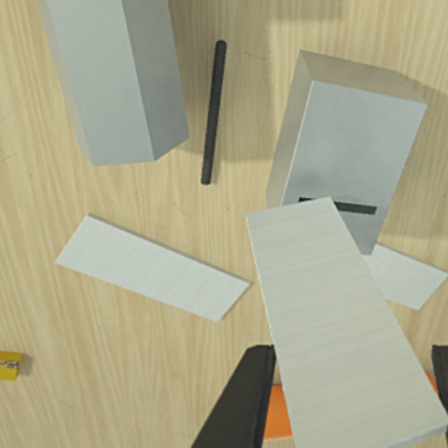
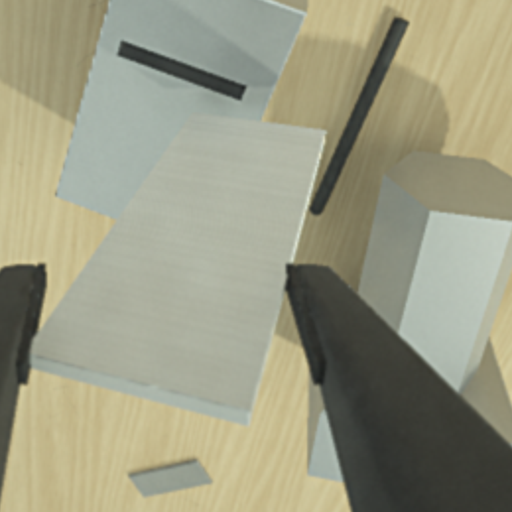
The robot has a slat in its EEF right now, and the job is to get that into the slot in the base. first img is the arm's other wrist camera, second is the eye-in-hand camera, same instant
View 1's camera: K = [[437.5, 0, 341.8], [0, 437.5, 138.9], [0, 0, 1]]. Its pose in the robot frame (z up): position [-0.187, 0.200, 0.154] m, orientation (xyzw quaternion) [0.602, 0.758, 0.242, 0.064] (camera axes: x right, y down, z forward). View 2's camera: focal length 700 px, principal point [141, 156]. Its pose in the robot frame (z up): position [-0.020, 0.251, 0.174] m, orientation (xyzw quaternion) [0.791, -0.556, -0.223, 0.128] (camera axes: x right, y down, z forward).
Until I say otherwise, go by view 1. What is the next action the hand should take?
Tilt the slat's rear end 7.0° left, pivoting on its tip. Roll it 16.9° clockwise, as seen from its rear end. Shift the slat 19.5 mm right and 12.5 mm away from the camera. Then slide it straight in.
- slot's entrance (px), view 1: [338, 206]
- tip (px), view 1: [289, 207]
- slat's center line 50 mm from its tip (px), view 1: [324, 303]
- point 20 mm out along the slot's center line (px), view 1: [347, 236]
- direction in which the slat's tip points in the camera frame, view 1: [-0.31, -0.43, 0.85]
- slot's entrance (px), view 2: [181, 70]
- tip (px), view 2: [257, 125]
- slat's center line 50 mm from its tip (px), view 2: [207, 230]
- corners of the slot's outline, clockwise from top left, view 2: [120, 39], [247, 86], [240, 101], [116, 55]
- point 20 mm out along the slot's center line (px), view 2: [167, 99]
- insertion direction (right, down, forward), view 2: [0.21, -0.45, 0.87]
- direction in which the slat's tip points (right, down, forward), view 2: [0.33, -0.43, 0.84]
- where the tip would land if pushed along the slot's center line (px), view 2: [259, 110]
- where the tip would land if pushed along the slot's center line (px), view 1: [286, 193]

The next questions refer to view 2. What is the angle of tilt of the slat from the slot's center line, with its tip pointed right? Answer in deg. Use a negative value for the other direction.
6.9
